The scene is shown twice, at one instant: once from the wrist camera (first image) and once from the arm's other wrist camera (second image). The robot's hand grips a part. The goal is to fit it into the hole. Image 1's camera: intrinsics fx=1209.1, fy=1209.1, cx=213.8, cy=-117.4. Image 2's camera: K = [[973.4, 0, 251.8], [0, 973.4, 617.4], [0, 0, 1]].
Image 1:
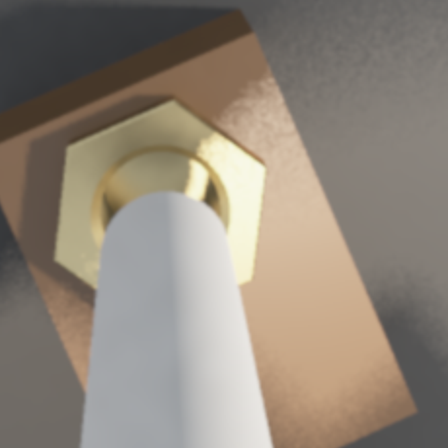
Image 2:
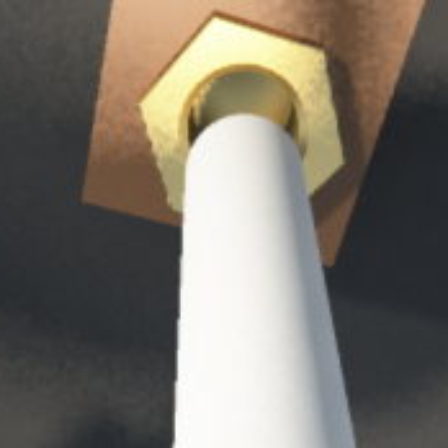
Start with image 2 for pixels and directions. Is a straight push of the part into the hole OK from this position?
Yes. It's lined up and straight, so slide it straight in.
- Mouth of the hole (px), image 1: [161, 214]
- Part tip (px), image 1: [165, 255]
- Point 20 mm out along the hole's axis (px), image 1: [163, 247]
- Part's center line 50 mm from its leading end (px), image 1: [171, 376]
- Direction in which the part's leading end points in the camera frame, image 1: [-0.06, -0.04, 1.00]
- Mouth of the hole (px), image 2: [243, 135]
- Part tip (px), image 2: [244, 177]
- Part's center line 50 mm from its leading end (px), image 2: [252, 291]
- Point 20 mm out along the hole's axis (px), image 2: [245, 168]
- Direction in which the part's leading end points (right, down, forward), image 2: [-0.03, -0.70, 0.71]
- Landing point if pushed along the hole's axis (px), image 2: [242, 135]
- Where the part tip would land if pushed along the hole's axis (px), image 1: [162, 213]
